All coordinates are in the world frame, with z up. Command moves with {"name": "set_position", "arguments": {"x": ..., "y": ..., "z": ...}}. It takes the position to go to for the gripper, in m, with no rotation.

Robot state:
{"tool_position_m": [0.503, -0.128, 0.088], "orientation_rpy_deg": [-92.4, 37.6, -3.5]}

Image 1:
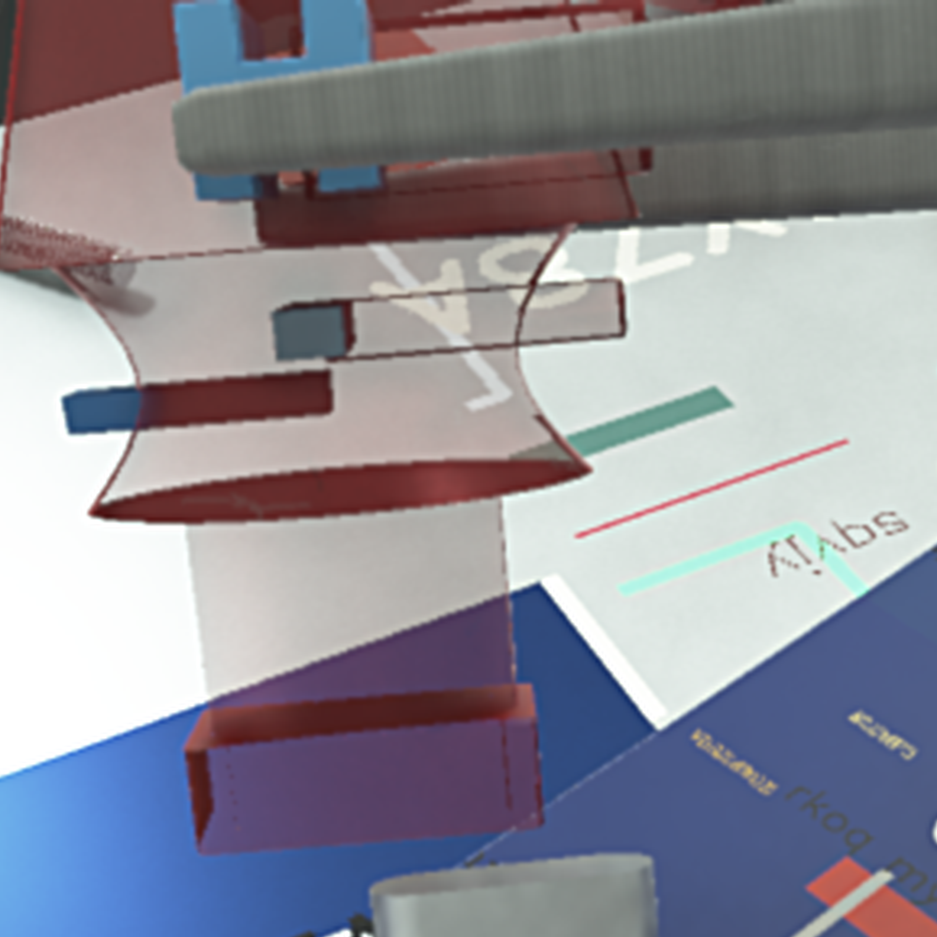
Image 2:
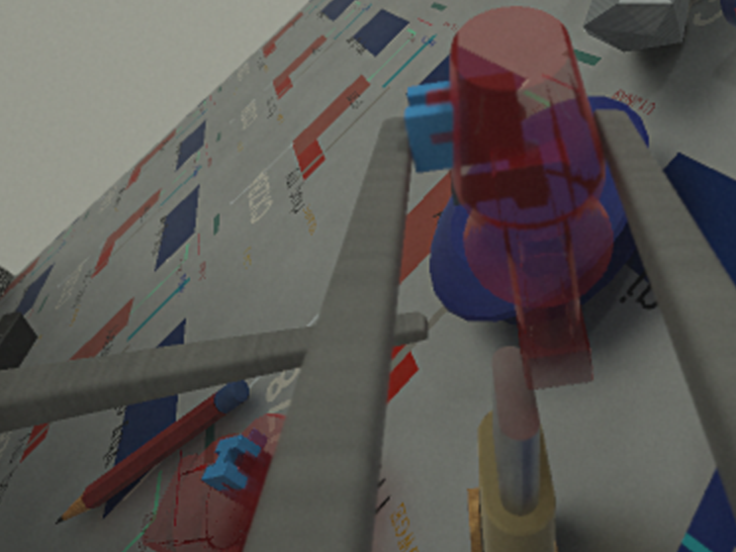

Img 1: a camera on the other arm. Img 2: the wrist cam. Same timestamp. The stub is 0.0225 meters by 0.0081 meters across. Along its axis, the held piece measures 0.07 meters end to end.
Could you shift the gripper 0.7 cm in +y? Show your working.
Now at [0.503, -0.128, 0.088]
Move by [0.000, 0.007, 0.000]
x: 0.503 + 0.000 = 0.503
y: -0.128 + 0.007 = -0.121
z: 0.088 + 0.000 = 0.088
Answer: {"name": "set_position", "arguments": {"x": 0.503, "y": -0.121, "z": 0.088}}
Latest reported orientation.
[-92.4, 37.6, -3.5]
